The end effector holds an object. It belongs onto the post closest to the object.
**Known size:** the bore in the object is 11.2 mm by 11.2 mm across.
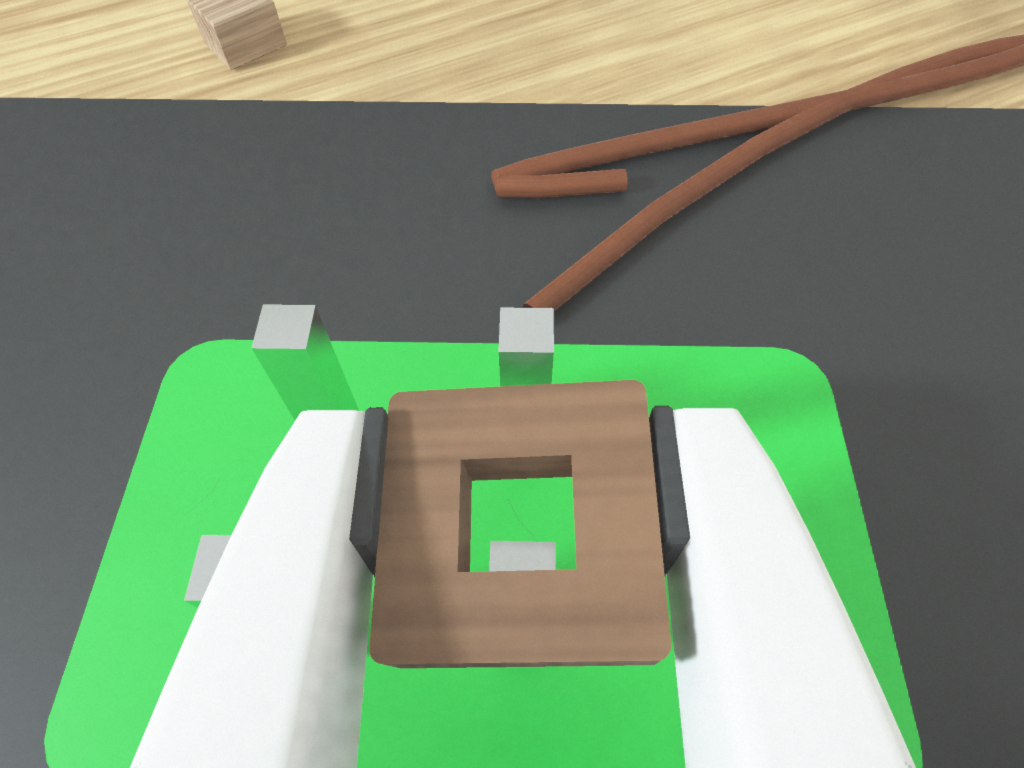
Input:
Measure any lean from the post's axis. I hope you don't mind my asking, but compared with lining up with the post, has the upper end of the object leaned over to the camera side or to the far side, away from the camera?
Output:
Camera side
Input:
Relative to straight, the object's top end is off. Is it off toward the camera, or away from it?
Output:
toward
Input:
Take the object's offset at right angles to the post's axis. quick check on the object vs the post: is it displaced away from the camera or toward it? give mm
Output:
away from the camera, 3.3 mm
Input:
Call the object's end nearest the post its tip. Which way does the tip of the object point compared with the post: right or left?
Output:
Right
